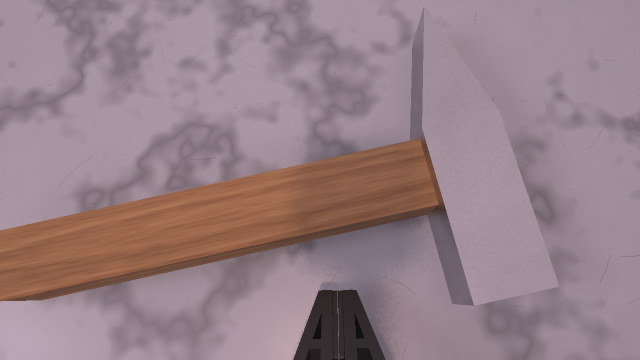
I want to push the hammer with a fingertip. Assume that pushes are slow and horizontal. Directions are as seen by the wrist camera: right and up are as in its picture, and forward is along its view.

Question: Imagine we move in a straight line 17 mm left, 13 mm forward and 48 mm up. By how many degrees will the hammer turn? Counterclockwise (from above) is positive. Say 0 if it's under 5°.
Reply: -29
